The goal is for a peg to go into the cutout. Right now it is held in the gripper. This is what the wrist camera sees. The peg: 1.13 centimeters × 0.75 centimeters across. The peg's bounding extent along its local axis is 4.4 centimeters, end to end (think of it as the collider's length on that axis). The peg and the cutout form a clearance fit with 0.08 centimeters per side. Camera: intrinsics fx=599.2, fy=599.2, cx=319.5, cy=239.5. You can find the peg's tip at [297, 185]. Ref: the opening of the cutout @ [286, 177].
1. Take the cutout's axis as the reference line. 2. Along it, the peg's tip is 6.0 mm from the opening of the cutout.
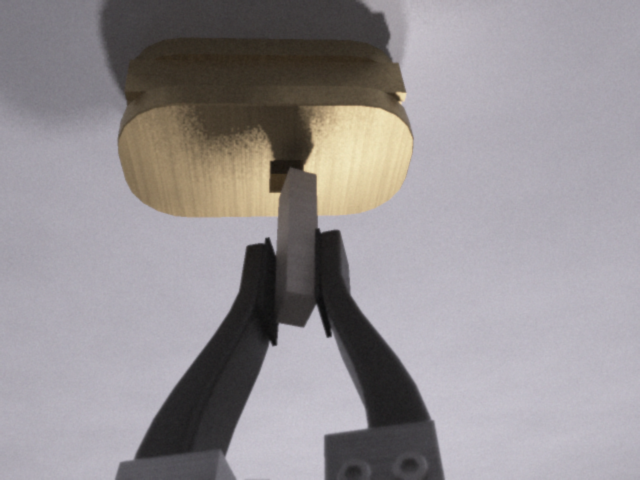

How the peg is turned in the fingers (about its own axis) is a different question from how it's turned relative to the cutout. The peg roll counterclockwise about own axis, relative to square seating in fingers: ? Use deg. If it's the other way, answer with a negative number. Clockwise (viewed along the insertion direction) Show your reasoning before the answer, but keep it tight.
Across its tip, its midline runs from [285, 182] to [308, 188]
Square in the fingers, that would run from [285, 187] to [308, 183]
So it's rolled about 31° clockwise
Answer: -31

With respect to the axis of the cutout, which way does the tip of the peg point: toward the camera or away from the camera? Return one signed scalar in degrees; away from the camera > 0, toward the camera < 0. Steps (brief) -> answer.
If it were straight, the peg would be seen about 48° from end-on
It's seen about 39° from end-on
Its back end leans 48 - 39 = 9° toward the camera, so its tip points away from the camera
Answer: +9

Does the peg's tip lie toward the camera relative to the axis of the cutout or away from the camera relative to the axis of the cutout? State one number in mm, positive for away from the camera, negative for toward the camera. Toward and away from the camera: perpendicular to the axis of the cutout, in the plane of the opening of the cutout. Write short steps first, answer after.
Tip at [297, 185], cutout at [286, 177]
Gap along the axis ≈ 6.0 mm
Pushed straight in, it lands at [296, 169]
Its miss has a component of 7.0 px toward the camera
Scale that way ≈ 2.46 px/mm
Offset = 7.0 / 2.46 = 2.8 mm
Answer: -2.8

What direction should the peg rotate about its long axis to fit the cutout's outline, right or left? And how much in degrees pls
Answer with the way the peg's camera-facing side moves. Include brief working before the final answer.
Across its tip, its midline runs from [285, 182] to [308, 188]
Matched to the cutout, that would run from [285, 184] to [309, 185]
So it's rolled about 14° right
Answer: left, 14°

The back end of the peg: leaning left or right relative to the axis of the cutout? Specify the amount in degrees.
left, 3°
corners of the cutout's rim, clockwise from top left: [270, 161], [303, 160], [301, 192], [270, 192]
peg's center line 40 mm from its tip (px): [296, 298]
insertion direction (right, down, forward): [-0.08, -0.79, 0.60]
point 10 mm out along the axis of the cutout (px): [288, 203]
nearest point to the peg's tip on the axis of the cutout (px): [287, 192]
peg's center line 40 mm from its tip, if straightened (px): [307, 312]
